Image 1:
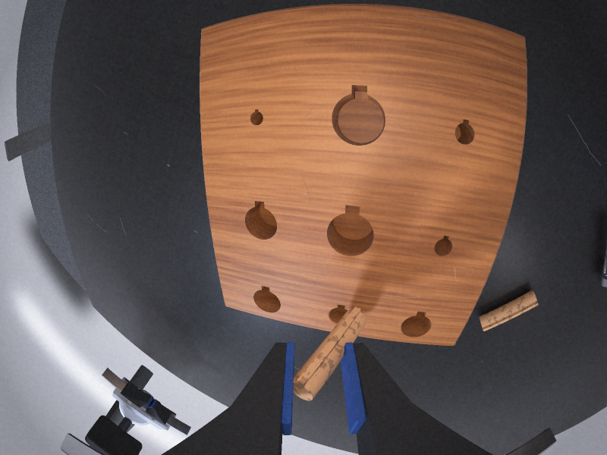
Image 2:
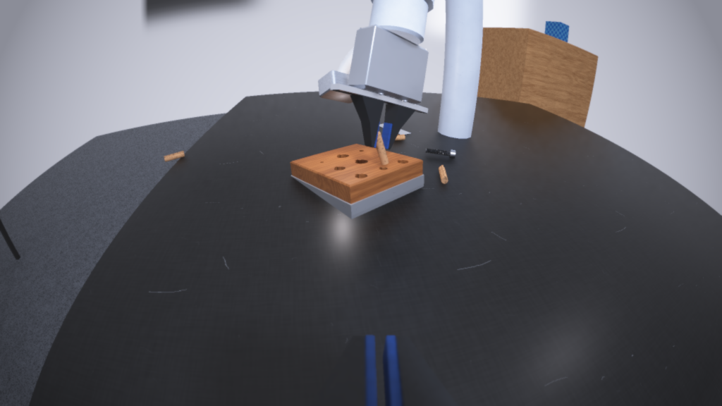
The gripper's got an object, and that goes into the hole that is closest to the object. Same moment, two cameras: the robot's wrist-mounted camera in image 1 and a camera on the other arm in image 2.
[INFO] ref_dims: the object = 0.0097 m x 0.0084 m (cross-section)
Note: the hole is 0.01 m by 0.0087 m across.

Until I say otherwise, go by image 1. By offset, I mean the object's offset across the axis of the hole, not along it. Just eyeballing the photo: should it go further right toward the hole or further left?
It should go further left.
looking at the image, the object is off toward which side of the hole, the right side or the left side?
the right side
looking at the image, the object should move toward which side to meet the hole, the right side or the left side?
the left side
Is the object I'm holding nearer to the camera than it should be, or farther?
It's nearer than it should be.
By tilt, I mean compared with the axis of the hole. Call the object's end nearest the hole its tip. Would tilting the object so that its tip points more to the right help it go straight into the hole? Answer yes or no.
no
